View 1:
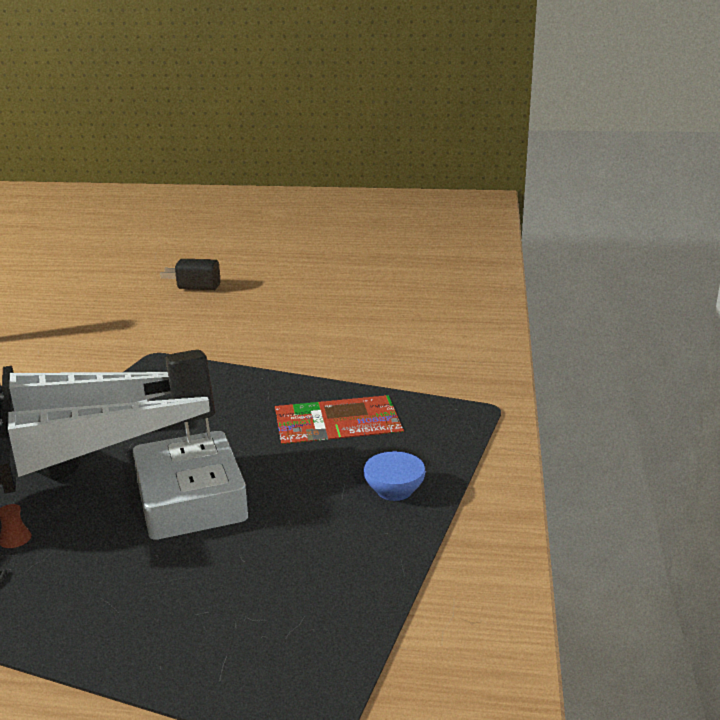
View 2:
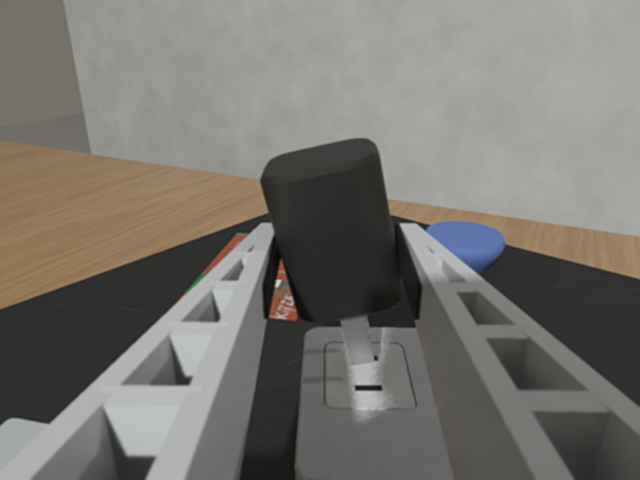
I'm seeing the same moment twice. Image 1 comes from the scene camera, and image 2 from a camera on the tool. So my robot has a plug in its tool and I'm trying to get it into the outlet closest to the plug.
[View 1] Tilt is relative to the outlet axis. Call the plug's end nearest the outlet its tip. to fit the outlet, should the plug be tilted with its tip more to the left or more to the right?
left
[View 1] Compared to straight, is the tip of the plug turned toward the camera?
Yes
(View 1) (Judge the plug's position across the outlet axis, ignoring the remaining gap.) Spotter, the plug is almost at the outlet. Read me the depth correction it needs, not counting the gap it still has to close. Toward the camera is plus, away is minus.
+1.8 mm
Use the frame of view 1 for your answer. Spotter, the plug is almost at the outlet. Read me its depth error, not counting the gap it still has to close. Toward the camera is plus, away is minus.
-1.8 mm
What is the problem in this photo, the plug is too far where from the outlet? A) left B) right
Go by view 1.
B
